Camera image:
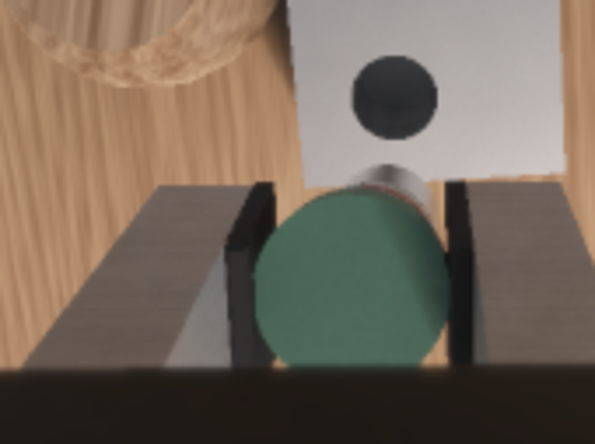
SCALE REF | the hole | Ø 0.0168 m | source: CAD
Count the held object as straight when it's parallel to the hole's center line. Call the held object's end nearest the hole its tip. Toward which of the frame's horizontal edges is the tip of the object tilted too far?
Toward the bottom edge

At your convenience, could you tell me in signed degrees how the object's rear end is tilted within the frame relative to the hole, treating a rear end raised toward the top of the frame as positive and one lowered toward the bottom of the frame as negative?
+10.8°

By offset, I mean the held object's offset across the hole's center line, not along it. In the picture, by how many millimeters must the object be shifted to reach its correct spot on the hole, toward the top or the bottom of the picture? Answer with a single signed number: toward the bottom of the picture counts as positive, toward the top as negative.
-9.3 mm

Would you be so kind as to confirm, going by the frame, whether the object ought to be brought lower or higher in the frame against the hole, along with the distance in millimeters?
Higher, 9.3 mm

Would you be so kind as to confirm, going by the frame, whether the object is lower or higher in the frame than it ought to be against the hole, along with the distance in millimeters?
Lower, 9.3 mm
